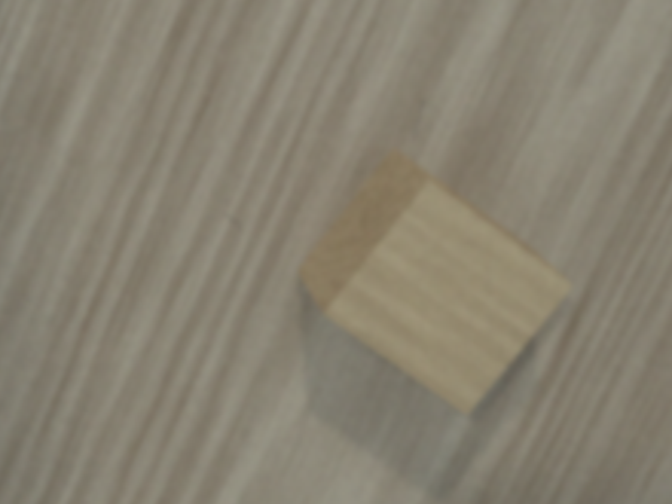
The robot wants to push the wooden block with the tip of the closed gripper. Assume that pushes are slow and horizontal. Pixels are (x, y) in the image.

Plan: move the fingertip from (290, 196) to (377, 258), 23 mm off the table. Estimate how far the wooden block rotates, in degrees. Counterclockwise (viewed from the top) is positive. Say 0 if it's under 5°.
0
